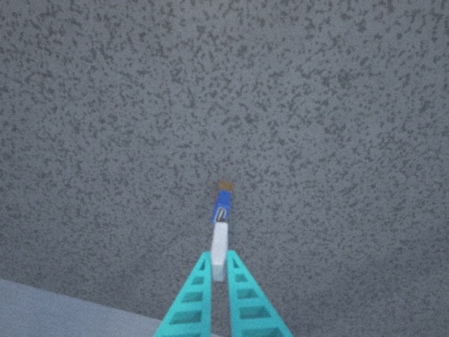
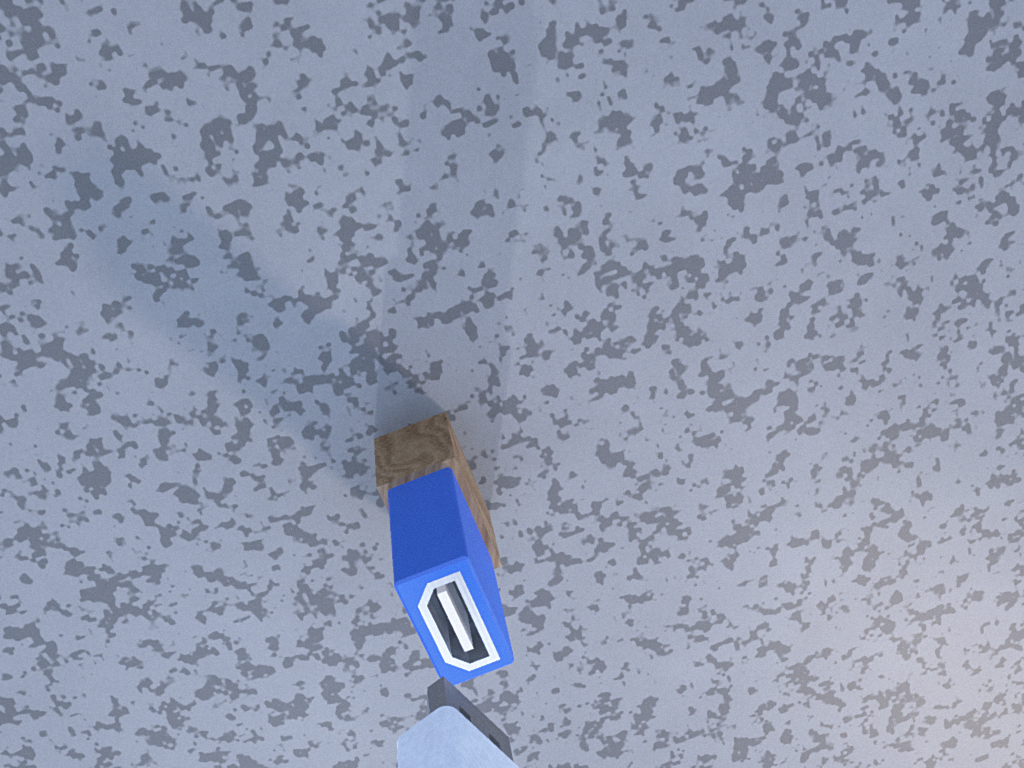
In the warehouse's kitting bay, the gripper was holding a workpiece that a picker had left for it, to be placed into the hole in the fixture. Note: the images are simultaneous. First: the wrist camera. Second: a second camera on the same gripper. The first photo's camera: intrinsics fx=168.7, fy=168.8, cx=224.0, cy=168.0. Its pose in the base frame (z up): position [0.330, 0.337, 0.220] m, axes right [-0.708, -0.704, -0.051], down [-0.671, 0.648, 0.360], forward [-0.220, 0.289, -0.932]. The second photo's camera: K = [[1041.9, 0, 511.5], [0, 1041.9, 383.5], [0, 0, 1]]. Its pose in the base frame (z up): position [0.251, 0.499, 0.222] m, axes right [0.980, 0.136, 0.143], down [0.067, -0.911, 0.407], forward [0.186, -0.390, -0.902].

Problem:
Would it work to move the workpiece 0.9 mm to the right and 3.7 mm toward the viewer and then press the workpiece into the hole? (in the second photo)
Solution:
No. Roll the workpiece 18.0 degrees clockwise, as seen from its back end. Then make that move, and guide it straight in.
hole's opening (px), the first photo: (220, 215)
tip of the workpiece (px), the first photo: (222, 224)
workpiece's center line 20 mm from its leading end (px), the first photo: (220, 245)
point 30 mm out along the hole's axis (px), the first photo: (217, 242)
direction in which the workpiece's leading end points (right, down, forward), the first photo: [0.06, -0.39, 0.92]
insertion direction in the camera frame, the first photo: [0.05, -0.36, 0.93]
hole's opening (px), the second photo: (456, 625)
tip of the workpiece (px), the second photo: (463, 715)
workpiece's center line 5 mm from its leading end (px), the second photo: (466, 741)
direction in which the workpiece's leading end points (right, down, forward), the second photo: [-0.13, -0.38, 0.91]
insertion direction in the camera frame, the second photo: [-0.14, -0.41, 0.90]
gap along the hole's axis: 14.4 mm
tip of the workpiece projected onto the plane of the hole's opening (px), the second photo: (453, 646)
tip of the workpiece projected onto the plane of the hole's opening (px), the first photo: (223, 213)
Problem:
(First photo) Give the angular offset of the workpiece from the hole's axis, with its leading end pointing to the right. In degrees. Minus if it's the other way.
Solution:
0.2
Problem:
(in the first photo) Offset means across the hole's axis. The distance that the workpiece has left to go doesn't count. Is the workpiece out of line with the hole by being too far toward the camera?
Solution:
Yes
